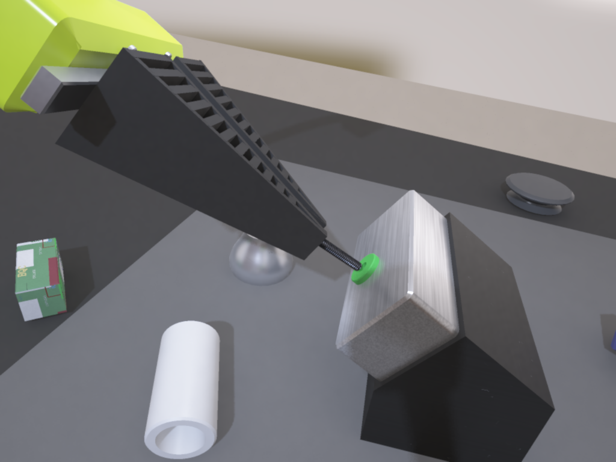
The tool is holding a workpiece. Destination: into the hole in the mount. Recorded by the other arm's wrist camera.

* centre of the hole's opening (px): (362, 266)
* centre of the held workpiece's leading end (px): (358, 267)
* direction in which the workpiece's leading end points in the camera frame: [0.71, 0.48, 0.52]
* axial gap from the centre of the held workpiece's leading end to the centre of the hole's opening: 3 mm
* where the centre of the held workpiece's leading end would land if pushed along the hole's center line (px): (363, 270)
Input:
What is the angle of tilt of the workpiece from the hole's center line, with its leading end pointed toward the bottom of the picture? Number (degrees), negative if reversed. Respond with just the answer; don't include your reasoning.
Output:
-4
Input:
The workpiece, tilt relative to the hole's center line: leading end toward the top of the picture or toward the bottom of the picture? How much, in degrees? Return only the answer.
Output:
4° up
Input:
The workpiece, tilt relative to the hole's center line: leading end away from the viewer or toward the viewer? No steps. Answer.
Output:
away
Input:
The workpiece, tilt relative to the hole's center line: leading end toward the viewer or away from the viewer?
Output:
away
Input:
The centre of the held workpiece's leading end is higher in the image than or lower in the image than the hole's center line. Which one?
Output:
lower
